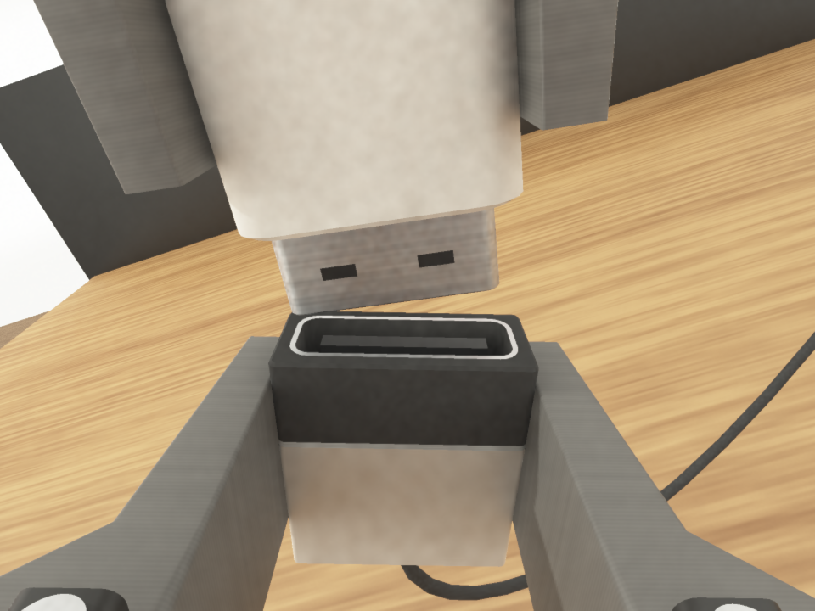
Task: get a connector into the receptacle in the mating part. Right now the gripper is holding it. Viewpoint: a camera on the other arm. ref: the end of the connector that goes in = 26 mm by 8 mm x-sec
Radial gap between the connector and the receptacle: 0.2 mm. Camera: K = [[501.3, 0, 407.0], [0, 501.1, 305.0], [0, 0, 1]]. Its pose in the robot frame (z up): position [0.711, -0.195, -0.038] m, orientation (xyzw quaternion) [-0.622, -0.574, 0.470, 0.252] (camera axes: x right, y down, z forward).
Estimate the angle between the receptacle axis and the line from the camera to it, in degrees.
59 deg
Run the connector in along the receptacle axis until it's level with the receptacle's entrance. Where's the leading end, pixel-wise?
(394, 320)
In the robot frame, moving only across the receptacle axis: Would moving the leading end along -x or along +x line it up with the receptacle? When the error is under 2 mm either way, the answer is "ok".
+x
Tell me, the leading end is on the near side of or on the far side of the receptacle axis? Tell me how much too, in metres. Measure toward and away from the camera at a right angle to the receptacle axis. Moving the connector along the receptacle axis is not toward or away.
Far side, 0.0039 m
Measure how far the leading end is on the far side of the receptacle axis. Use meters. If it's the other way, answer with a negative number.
0.0039
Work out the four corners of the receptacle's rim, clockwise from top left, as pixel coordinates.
(305, 318), (503, 321), (515, 356), (292, 352)
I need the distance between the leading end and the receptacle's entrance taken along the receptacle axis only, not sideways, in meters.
0.0045 m
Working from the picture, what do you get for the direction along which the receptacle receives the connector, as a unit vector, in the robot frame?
[0.02, -0.32, -0.95]
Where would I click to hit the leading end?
(394, 289)
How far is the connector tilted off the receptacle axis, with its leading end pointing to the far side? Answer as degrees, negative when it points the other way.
-1
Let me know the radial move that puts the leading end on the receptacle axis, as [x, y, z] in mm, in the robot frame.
[3.8, 1.6, -0.5]
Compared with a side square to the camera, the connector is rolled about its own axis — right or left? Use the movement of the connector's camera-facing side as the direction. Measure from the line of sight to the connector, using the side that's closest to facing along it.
Left
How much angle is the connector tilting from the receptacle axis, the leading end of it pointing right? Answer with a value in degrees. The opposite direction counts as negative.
10
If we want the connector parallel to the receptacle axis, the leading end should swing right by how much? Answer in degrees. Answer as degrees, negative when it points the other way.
-10
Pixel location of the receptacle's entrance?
(404, 336)
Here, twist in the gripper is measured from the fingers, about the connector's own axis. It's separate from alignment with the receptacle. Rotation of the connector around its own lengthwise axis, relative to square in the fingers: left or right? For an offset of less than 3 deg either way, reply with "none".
none
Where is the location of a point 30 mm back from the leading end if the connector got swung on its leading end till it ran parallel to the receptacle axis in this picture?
(397, 20)
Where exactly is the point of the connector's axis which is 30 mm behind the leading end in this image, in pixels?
(347, 24)
